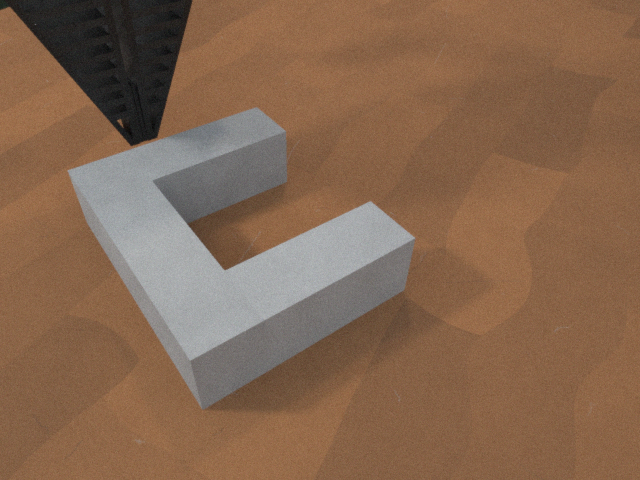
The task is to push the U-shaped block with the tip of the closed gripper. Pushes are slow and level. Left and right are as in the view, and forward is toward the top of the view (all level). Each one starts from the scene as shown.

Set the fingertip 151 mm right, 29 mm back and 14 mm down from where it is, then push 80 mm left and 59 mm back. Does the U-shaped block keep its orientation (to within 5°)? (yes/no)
no

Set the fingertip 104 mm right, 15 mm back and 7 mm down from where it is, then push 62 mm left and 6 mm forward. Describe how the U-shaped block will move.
It slides, and turns counterclockwise by about 20° (seen from above).

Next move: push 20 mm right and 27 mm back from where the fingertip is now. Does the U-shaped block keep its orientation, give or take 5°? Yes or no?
Yes

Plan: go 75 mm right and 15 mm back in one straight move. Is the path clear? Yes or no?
No

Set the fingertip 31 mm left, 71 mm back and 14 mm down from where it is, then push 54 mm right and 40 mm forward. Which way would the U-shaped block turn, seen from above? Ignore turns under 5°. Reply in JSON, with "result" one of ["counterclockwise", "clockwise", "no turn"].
{"result": "clockwise"}

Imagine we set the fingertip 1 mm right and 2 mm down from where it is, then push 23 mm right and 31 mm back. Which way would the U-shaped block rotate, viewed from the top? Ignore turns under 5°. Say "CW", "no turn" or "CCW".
no turn

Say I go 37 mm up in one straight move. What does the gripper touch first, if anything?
Nothing

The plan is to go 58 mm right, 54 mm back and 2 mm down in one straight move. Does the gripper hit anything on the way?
Yes.

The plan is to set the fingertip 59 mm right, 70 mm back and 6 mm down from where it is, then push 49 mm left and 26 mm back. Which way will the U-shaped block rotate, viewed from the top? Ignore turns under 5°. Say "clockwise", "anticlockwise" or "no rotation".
clockwise

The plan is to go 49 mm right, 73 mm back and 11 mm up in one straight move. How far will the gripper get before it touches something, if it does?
About 13 mm

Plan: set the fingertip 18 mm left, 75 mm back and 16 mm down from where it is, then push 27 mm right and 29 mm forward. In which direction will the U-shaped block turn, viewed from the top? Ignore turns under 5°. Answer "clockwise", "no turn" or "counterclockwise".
clockwise

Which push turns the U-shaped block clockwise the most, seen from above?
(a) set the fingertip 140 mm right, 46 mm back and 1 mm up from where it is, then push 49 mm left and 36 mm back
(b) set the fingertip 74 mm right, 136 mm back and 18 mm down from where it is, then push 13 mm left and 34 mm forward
(a)
